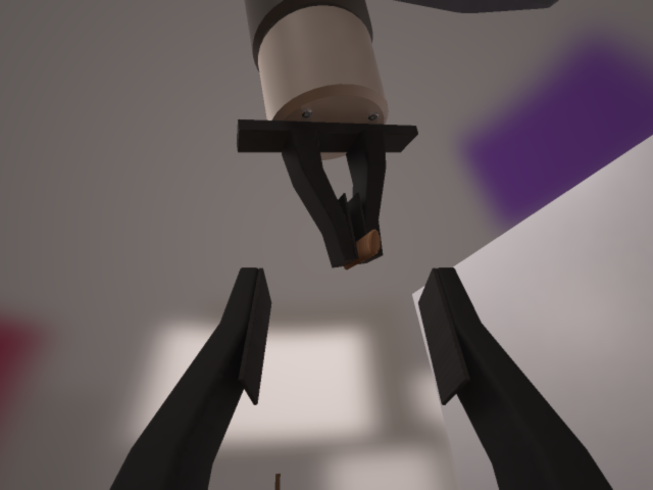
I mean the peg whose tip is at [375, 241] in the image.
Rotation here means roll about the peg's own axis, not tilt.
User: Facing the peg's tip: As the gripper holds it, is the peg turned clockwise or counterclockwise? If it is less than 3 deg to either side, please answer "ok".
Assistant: Clockwise
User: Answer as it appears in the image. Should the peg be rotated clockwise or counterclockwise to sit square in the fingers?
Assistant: Counterclockwise
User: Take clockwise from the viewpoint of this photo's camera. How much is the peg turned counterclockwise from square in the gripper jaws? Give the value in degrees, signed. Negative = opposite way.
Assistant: -15
